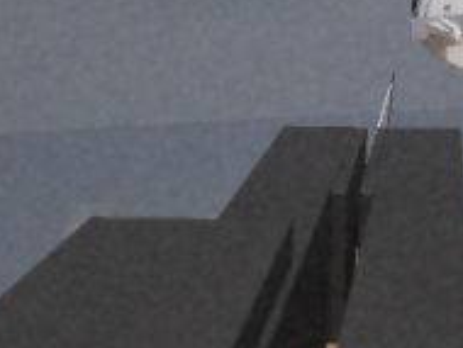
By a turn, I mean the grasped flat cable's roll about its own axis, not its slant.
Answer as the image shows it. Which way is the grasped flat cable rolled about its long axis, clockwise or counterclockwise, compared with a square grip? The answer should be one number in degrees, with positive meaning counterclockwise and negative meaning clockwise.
-5.4
